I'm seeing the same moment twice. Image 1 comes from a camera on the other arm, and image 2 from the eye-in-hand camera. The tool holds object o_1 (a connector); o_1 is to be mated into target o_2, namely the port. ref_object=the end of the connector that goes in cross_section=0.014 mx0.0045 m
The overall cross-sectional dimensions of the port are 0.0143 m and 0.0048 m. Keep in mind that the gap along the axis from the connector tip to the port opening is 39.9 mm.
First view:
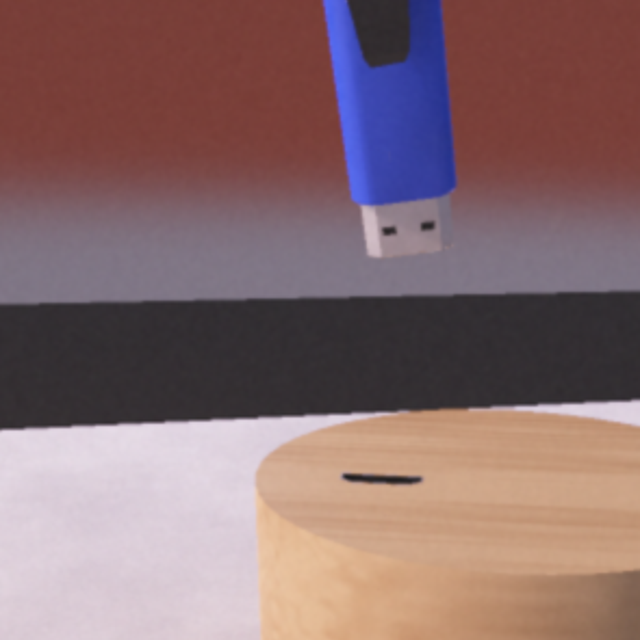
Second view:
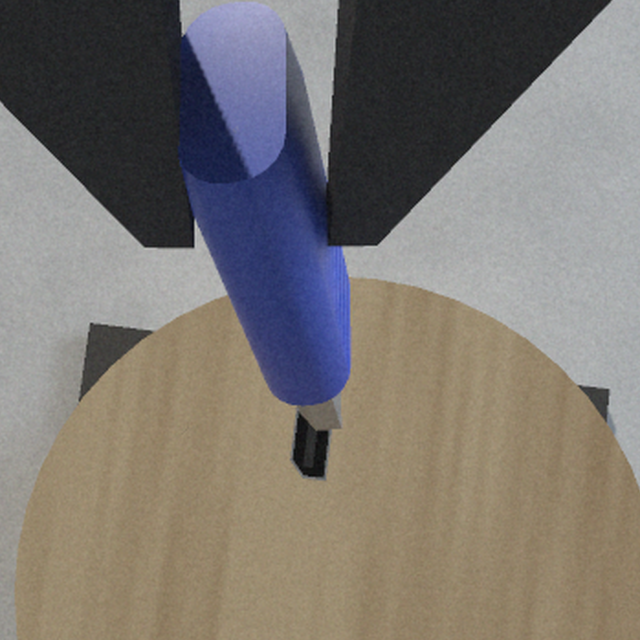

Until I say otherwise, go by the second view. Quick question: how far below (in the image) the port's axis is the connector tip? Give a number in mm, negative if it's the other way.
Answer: 4.4

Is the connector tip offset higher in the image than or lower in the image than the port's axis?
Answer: lower

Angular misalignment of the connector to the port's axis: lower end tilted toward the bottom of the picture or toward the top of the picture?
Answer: down

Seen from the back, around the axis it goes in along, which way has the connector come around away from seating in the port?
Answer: Counterclockwise

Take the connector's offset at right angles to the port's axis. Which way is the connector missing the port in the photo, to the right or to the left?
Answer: It's missing it to the left.

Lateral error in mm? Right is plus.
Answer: -1.9 mm
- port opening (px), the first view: [381, 479]
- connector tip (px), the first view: [411, 250]
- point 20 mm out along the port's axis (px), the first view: [382, 368]
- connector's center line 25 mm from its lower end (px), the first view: [392, 85]
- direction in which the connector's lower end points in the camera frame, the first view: [0.11, 0.80, 0.59]
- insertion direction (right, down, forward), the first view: [-0.02, 0.92, 0.40]
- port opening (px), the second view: [313, 428]
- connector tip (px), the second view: [320, 371]
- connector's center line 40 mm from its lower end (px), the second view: [246, 136]
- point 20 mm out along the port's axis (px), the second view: [323, 386]
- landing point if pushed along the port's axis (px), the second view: [299, 457]
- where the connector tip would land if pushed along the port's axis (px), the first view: [406, 483]

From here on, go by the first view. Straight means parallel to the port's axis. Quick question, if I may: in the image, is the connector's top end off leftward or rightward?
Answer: It is off 8° leftward.

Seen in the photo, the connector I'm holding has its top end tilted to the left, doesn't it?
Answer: Yes

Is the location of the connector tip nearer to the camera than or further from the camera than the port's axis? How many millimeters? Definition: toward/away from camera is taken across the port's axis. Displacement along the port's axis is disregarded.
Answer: nearer, 1.8 mm

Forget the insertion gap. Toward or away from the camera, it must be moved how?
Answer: Away from the camera
